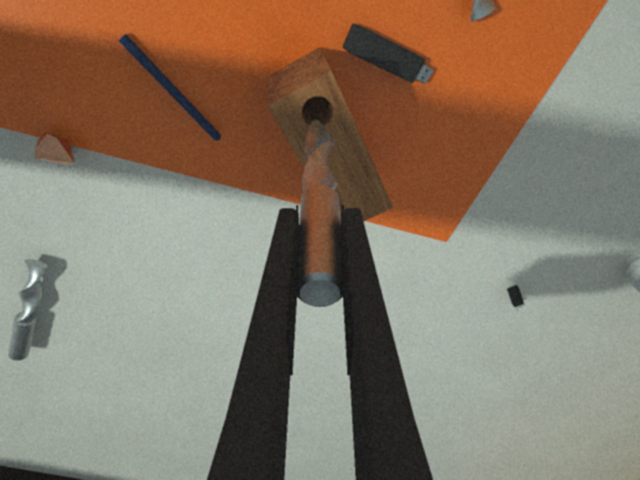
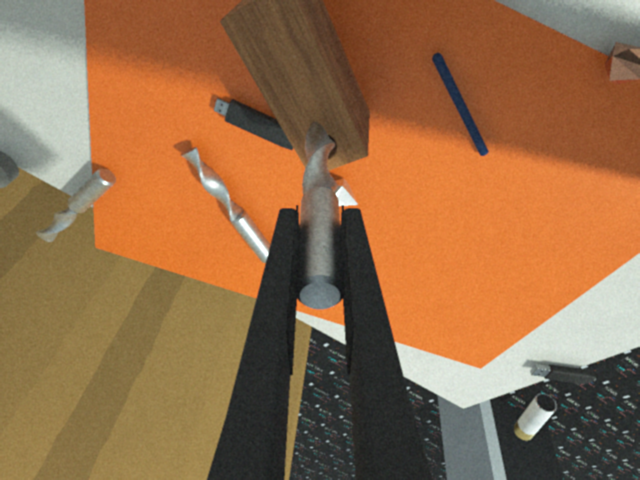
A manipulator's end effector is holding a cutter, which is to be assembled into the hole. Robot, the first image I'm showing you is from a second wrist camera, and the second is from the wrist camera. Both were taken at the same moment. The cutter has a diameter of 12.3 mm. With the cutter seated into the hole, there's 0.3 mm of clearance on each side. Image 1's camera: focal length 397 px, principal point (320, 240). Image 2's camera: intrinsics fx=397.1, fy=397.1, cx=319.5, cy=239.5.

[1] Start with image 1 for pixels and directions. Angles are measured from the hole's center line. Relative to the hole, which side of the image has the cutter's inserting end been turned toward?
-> Right
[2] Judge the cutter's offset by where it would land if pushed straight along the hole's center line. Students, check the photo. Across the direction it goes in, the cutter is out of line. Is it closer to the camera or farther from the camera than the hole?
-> Farther
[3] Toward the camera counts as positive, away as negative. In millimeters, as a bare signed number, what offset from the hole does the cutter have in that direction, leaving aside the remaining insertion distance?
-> -7
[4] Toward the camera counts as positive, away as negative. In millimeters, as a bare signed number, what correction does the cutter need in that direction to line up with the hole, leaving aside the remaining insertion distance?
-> 7
